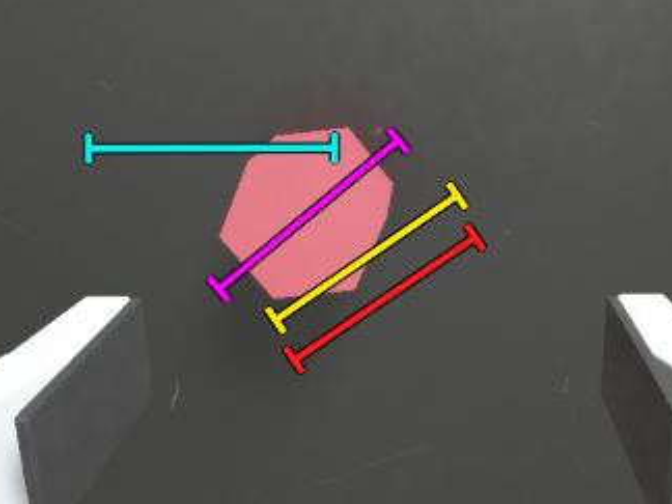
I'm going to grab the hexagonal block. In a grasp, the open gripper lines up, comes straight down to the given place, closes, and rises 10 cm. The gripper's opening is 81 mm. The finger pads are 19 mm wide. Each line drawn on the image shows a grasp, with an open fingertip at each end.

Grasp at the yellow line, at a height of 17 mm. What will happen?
It slips out as the fingers close.
